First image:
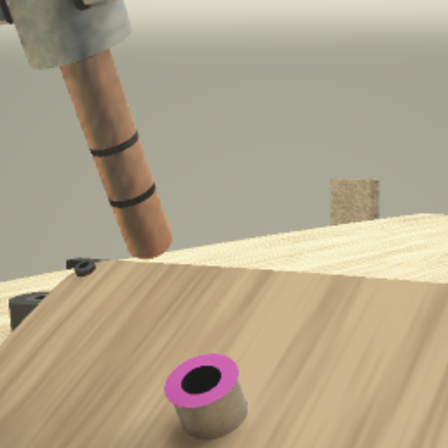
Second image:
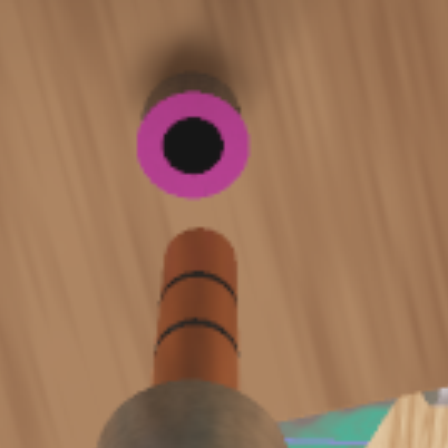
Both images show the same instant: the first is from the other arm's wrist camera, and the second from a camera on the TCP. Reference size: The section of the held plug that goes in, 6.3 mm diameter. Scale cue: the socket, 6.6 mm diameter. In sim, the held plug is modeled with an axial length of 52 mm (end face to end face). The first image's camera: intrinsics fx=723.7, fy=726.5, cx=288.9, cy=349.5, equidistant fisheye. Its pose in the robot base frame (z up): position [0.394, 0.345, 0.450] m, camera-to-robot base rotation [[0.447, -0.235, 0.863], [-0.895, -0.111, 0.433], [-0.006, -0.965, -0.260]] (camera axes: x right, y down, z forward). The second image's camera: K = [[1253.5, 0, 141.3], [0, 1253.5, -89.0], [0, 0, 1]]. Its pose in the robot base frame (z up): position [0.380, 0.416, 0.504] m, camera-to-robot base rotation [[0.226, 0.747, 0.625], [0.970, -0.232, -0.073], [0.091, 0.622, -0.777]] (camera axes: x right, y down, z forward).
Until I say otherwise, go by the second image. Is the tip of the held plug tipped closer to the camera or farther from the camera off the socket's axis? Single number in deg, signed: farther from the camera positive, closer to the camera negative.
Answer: 1
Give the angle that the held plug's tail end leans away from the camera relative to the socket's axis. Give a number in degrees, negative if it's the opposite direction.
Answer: -1
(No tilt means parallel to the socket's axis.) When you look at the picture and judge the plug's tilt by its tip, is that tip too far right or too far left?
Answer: The tip is too far right.
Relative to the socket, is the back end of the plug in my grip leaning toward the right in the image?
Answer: No
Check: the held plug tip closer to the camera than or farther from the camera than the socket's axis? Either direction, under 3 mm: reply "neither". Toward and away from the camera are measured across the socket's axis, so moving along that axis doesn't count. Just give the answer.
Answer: neither
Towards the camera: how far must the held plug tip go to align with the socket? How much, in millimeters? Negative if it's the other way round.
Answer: 0
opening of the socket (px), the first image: (201, 379)
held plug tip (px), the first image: (152, 250)
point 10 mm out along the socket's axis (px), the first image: (181, 330)
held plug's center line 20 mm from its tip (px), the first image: (105, 119)
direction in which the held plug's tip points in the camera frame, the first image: [0.19, 0.73, 0.66]
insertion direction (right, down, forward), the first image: [0.21, 0.75, 0.63]
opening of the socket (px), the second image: (192, 145)
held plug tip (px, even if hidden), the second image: (200, 256)
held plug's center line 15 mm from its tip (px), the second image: (197, 346)
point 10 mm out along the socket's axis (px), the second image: (194, 185)
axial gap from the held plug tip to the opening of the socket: 24 mm
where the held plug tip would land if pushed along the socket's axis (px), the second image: (195, 149)
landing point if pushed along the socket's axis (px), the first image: (201, 378)
